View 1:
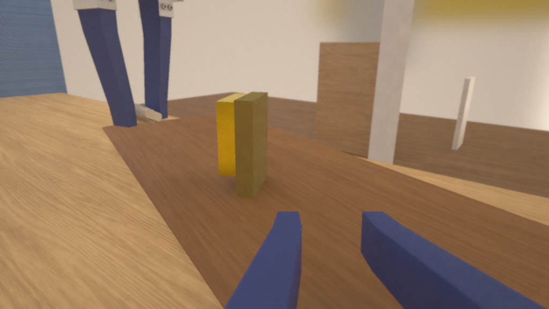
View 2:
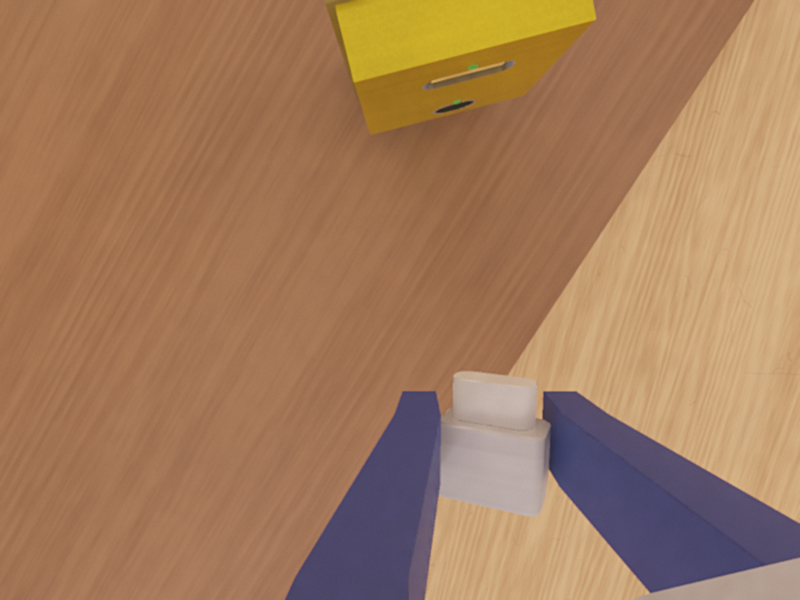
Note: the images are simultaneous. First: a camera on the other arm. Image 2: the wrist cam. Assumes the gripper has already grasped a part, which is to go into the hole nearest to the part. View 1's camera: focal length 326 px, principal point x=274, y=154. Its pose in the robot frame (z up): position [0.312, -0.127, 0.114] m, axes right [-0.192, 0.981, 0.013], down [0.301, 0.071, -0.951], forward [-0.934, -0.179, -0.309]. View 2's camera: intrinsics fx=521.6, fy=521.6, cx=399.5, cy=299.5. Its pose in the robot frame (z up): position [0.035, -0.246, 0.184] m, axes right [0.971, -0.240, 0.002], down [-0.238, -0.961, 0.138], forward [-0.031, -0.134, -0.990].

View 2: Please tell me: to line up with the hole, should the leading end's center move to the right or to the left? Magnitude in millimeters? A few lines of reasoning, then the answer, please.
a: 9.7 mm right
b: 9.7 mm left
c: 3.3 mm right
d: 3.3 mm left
Leading end at x=494, y=378, hole at x=468, y=75
Gap along the axis ≈ 72.0 mm
Pushed straight in, it lands at x=427, y=89
Its miss has a component of 42.7 px to the left
Scale that way ≈ 4.4 px/mm
Offset = 42.7 / 4.4 = 9.7 mm
Answer: a
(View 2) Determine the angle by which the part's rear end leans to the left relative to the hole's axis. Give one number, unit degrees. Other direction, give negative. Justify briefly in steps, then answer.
Leading end at x=494, y=378
30 mm back along its center line: x=491, y=489
If it were straight, that would be at x=519, y=486
The difference has a component of 27.7 px to the left
At about 3.86 px/mm, that's 27.7 / 3.86 = 7.2 mm
Its rear end leans asin(7.2 / 30) = 14° that way, so its leading end points to the right
Answer: 14
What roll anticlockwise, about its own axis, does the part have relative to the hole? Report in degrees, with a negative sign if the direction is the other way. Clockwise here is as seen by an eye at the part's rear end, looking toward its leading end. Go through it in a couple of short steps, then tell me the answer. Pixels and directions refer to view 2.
Across its leading end, its midline runs from x=454, y=373 to x=536, y=383
Matched to the hole, that would run from x=452, y=378 to x=535, y=378
So it's rolled about 24° anticlockwise
Answer: 24
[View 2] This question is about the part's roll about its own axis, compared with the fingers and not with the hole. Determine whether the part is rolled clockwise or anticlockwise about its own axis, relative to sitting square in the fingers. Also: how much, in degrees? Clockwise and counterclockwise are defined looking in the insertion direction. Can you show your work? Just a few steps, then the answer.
Across its leading end, its midline runs from x=454, y=373 to x=536, y=383
Square in the fingers, that would run from x=452, y=378 to x=535, y=378
So it's rolled about 24° anticlockwise
Answer: 24° anticlockwise
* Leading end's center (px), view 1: x=153, y=115
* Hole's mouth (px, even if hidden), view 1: x=226, y=118
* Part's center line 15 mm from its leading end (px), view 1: x=141, y=113
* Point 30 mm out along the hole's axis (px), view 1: x=192, y=116
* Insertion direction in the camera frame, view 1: [0.98, 0.07, -0.18]
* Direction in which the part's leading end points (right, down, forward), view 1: [0.91, 0.13, -0.40]
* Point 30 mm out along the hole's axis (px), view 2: x=496, y=205
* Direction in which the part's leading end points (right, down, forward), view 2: [0.00, -0.99, -0.15]
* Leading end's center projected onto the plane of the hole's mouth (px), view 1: x=230, y=119
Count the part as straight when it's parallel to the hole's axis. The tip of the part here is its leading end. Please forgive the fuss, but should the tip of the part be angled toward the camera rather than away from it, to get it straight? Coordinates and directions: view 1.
No
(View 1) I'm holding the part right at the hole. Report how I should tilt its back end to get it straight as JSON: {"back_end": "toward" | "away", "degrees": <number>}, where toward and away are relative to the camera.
{"back_end": "toward", "degrees": 14}
